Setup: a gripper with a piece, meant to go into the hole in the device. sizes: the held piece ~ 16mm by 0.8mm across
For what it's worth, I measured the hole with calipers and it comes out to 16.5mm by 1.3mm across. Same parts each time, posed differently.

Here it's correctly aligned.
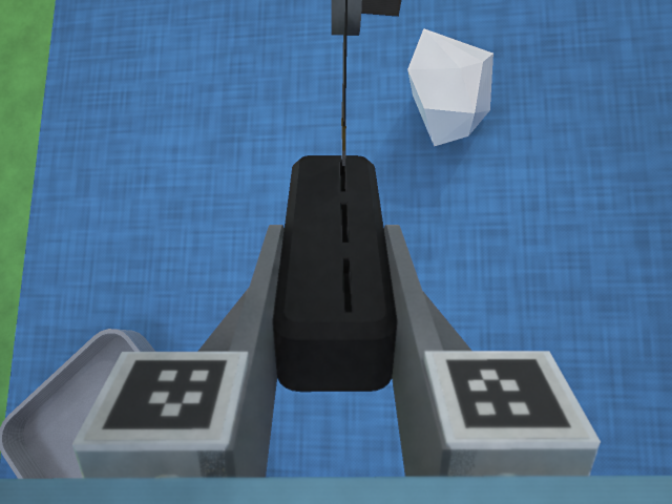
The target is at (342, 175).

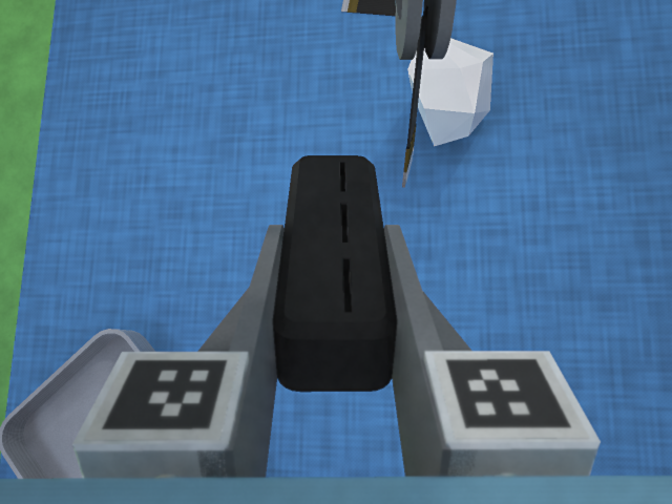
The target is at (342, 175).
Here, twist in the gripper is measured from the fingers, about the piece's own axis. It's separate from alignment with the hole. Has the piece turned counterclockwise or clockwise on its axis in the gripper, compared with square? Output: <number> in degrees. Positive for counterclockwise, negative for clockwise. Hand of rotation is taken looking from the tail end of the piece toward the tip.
-13
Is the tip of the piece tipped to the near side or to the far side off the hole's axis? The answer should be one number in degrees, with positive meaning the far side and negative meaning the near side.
0
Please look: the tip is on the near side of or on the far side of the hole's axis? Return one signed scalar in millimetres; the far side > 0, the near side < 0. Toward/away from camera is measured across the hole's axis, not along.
-1.7
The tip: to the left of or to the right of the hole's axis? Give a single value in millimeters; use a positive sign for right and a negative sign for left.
+16.5
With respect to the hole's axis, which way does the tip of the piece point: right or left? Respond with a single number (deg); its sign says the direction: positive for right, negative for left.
-1
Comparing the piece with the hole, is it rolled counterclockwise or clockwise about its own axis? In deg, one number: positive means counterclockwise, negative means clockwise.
-13
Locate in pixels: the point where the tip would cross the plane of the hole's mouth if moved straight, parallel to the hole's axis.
(406, 181)

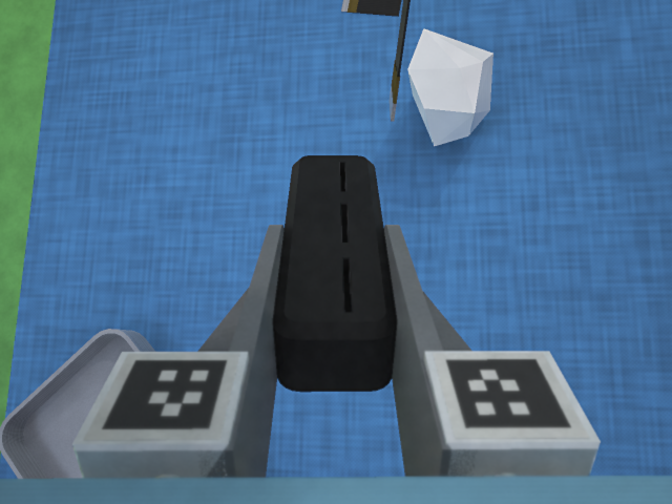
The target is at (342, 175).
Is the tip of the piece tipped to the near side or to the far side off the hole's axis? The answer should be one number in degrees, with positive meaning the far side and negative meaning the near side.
-4
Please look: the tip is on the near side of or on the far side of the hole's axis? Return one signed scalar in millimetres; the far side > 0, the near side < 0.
-0.1
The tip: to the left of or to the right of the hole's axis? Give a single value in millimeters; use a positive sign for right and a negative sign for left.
+11.4
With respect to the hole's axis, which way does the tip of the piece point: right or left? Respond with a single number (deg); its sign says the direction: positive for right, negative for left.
-4
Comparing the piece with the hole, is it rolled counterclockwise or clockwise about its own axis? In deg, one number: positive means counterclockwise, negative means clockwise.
-4
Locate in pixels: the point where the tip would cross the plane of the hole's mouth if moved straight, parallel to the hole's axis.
(386, 177)

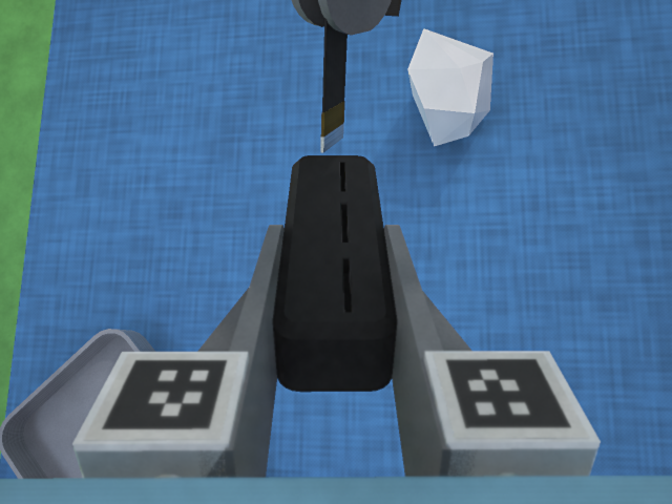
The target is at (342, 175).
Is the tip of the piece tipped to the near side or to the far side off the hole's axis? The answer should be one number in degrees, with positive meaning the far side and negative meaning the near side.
-9
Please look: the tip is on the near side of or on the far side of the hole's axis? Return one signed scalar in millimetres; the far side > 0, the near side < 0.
+5.9
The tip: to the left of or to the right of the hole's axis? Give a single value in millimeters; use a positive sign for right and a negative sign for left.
-2.8
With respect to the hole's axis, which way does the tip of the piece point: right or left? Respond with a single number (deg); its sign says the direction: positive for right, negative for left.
-2
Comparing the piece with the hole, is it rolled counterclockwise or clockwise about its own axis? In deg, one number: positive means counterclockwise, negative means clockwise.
-19
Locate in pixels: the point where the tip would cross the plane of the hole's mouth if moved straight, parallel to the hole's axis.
(332, 165)

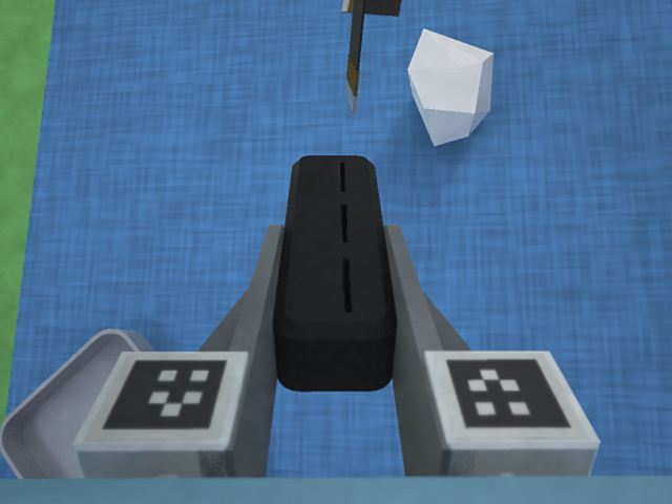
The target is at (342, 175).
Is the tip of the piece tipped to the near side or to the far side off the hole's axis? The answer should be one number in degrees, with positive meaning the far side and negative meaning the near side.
-3
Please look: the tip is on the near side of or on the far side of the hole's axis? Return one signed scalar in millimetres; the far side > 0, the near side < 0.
+5.9
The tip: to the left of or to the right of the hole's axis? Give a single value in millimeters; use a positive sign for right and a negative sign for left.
+1.5
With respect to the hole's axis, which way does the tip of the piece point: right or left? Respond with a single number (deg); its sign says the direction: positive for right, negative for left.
-4
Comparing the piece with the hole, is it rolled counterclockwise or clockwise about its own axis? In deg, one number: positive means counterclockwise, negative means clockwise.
+5
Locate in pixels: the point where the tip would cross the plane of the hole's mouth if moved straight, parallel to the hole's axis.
(348, 165)

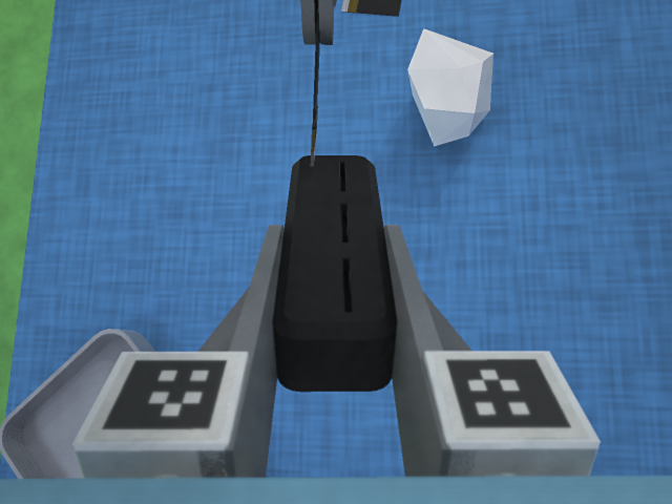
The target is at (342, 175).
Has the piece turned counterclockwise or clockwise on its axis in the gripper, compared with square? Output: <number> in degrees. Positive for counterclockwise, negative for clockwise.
0
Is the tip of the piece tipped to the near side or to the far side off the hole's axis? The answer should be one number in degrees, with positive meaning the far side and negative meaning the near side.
0
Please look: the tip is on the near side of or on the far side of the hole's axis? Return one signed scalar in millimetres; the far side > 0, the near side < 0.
+7.5
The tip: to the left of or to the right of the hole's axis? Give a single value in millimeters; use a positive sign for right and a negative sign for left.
-7.7
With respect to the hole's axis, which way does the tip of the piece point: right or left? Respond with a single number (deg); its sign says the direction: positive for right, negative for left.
-3
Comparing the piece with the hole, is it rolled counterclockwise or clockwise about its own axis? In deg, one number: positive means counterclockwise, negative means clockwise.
-2
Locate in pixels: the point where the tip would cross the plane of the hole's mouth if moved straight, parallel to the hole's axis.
(313, 162)

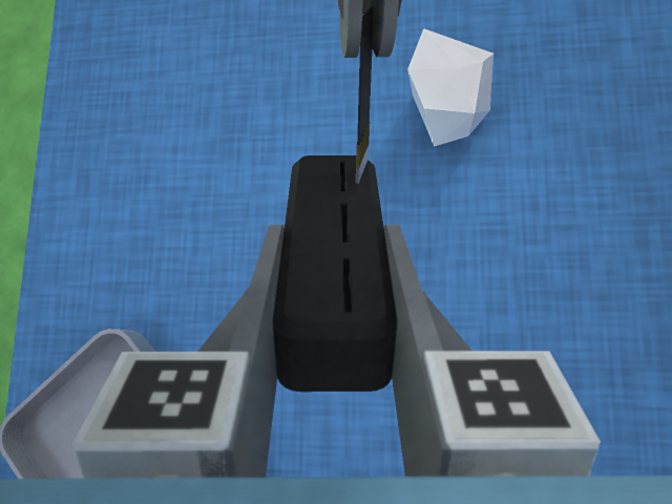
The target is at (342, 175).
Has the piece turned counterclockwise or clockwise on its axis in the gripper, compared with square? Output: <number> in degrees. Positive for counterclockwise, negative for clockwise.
-16
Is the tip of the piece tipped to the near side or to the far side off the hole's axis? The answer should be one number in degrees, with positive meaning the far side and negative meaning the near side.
-2
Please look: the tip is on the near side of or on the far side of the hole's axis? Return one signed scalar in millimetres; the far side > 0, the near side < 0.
-0.6
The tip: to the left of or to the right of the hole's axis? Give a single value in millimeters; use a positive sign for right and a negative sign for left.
+4.9
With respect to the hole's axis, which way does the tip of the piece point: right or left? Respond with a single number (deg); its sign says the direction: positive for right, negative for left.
0
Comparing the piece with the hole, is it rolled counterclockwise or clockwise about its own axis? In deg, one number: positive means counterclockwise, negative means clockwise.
-12
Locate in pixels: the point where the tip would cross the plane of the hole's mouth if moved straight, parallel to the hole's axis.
(361, 177)

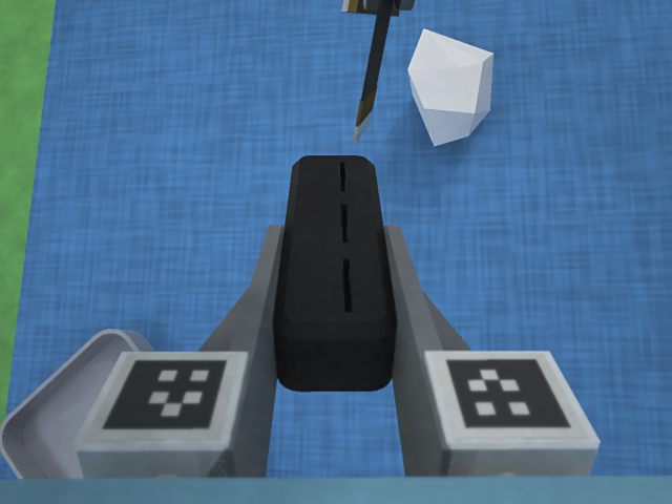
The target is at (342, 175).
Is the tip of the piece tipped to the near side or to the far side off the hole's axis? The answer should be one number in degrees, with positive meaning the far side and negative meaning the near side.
-4
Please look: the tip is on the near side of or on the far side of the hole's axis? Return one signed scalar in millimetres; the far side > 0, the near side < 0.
-1.8
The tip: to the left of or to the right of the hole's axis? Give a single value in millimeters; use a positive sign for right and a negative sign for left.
+4.4
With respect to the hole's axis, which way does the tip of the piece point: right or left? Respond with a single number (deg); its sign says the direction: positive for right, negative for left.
-9
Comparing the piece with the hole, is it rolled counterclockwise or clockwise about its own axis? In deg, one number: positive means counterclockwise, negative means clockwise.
-16
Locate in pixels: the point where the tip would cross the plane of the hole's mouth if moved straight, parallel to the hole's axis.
(359, 179)
